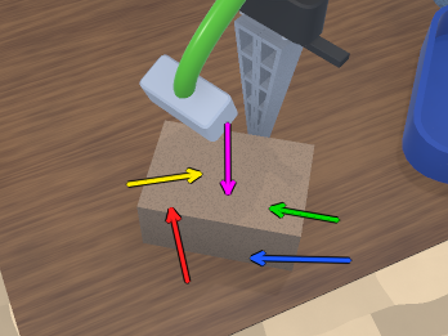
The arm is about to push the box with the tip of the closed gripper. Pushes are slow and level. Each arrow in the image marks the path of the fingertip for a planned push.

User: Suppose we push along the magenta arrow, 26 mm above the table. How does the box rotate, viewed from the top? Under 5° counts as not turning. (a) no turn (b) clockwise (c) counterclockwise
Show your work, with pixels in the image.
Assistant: The push goes from [227, 124] to [228, 192].
In the image, it goes mostly down.
The center of mass is at [227, 194].
The push's line passes through the center of mass.
Pushing down, through the center of mass, slides it with almost no turn.
Answer: a
